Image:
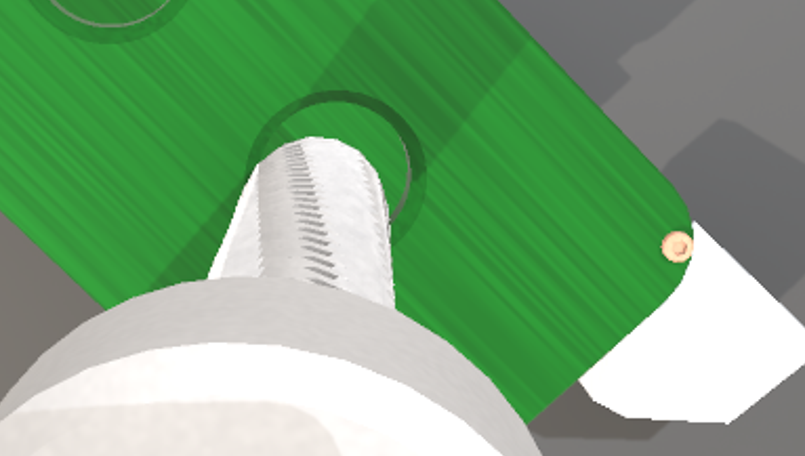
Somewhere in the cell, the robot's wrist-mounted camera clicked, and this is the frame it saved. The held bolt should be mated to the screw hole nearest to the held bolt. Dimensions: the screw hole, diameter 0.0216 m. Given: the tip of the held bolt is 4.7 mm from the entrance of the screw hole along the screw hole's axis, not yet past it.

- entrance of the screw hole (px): (336, 179)
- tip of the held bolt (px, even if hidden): (315, 206)
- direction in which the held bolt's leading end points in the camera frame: [0.10, -0.14, 0.98]
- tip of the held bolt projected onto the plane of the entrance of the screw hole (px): (312, 197)
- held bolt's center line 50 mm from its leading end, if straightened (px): (352, 341)
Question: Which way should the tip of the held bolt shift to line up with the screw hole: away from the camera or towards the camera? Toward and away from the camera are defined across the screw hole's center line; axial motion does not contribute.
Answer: towards
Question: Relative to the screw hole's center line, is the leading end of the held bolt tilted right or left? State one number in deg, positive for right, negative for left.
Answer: 5
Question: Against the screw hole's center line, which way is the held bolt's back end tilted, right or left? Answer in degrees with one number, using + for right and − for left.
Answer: -5
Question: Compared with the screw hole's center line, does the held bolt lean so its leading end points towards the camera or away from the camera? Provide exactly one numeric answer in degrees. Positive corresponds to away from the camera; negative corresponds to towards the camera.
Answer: 4
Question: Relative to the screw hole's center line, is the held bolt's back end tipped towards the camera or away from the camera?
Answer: towards
